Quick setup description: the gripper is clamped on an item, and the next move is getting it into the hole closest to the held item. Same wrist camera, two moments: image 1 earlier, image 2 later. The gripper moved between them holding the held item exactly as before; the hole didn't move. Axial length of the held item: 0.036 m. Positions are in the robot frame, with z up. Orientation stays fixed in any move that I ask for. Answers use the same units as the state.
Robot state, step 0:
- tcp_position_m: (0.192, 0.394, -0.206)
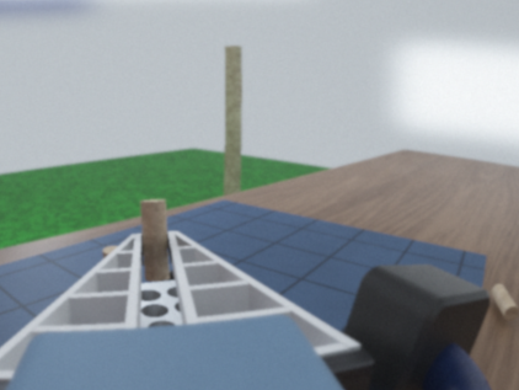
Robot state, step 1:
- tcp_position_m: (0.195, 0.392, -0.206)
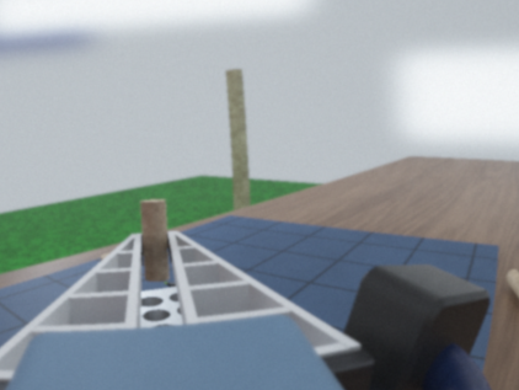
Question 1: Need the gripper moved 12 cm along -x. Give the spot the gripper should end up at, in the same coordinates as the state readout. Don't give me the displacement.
(0.075, 0.392, -0.206)
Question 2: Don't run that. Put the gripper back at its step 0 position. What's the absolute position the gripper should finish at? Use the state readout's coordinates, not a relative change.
(0.192, 0.394, -0.206)
